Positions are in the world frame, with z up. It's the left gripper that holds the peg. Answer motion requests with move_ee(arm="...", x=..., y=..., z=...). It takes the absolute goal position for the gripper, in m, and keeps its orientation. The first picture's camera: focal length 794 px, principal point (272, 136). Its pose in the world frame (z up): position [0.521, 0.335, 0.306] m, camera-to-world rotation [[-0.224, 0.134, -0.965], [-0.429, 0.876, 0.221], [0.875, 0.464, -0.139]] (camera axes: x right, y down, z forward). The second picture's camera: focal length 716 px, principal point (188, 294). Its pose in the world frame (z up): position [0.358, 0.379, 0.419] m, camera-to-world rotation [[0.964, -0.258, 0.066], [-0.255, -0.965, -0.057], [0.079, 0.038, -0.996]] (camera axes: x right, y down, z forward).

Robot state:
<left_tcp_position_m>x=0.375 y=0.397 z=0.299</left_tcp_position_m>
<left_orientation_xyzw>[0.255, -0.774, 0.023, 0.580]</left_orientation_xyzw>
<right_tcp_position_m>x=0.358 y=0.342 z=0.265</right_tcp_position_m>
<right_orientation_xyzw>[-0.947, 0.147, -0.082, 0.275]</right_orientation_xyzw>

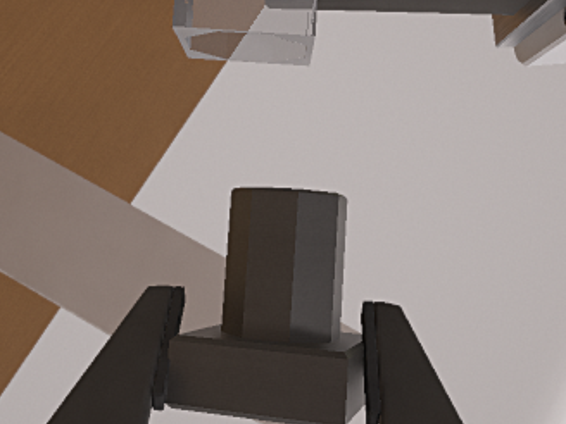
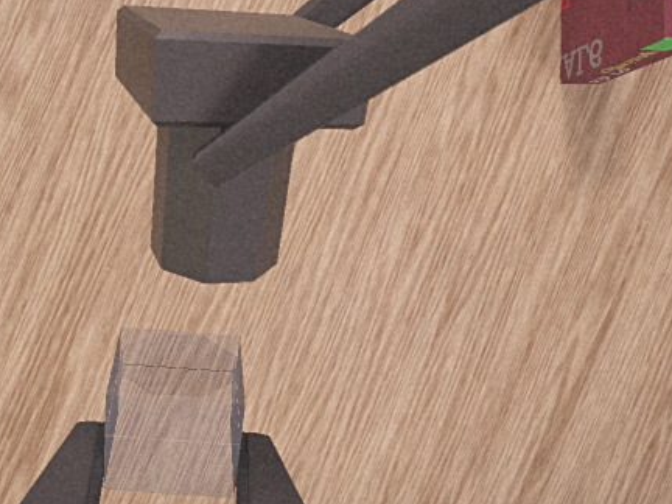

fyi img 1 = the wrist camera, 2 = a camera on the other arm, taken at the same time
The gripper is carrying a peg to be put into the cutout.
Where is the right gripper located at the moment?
x=0.358 y=0.342 z=0.265
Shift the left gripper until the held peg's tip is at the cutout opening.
move_ee(arm="left", x=0.365, y=0.377, z=0.277)
